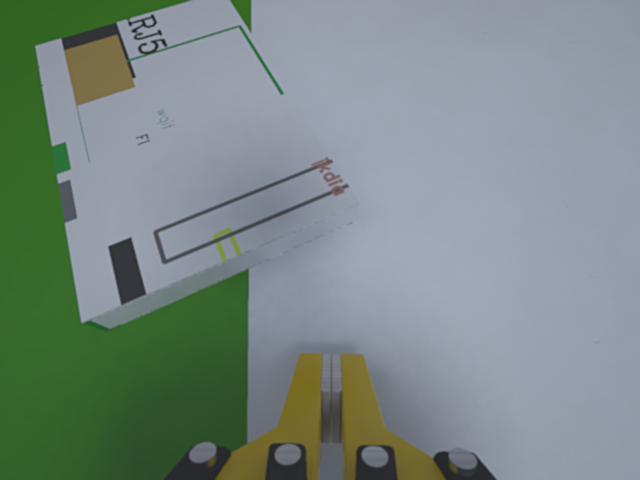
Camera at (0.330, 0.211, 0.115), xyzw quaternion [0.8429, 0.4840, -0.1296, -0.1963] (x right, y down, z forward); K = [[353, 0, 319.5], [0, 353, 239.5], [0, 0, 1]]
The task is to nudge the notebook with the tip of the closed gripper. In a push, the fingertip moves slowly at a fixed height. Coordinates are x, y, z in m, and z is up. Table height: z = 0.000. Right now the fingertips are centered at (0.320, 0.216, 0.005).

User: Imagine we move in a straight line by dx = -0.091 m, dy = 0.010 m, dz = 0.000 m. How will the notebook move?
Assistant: It slides, and turns counterclockwise by about 5° (seen from above).
